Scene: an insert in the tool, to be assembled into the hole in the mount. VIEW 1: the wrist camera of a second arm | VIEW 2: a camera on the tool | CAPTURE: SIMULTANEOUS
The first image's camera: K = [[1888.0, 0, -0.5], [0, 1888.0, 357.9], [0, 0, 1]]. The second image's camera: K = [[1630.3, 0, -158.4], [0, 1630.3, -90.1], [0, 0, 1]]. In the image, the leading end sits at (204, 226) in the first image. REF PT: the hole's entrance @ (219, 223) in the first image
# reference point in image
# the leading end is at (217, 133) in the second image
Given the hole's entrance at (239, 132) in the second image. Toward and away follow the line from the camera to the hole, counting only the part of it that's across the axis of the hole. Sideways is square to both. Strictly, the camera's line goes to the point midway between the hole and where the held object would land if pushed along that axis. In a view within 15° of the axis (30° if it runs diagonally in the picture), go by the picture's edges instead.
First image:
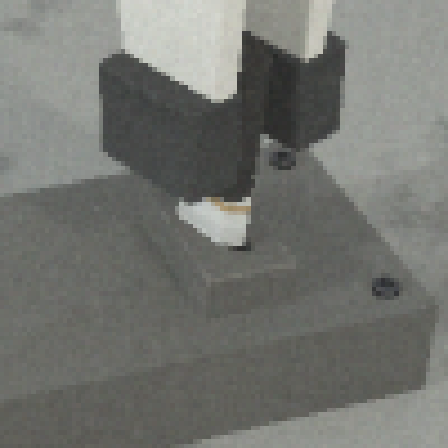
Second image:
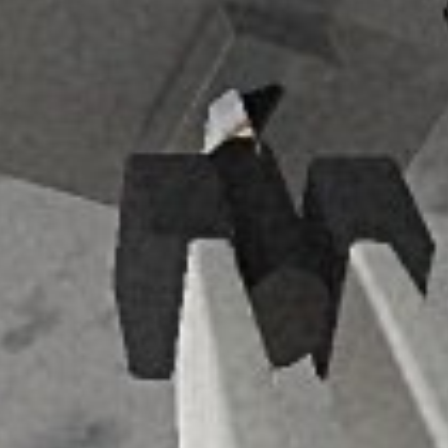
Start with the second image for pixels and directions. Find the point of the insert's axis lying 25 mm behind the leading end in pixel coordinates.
(272, 290)

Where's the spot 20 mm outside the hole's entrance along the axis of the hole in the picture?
(279, 249)

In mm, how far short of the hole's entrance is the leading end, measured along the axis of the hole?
0.4 mm

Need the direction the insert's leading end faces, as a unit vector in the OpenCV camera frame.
[-0.03, -0.52, 0.85]

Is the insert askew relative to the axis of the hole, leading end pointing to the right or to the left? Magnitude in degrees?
left, 0.7°

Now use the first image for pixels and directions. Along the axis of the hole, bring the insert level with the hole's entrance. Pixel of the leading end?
(204, 229)

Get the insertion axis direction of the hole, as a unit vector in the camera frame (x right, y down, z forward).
[0.01, 0.77, 0.63]

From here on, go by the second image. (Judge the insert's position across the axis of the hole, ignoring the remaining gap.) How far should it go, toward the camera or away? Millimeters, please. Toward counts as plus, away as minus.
-1.2 mm

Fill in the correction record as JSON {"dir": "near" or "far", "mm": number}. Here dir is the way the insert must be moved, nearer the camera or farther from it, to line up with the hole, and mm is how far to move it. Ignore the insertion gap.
{"dir": "far", "mm": 1.2}

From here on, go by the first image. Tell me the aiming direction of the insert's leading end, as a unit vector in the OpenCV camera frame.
[-0.03, 0.77, 0.64]

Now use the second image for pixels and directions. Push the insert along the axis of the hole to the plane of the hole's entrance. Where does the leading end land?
(216, 131)

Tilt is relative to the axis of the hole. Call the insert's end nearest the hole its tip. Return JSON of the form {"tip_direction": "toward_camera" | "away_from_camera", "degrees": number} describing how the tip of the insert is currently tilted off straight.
{"tip_direction": "toward_camera", "degrees": 2.5}

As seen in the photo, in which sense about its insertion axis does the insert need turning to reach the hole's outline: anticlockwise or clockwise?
clockwise

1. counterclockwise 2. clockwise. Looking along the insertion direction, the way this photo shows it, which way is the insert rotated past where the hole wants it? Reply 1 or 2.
1

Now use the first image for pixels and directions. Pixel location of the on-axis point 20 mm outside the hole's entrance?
(228, 103)
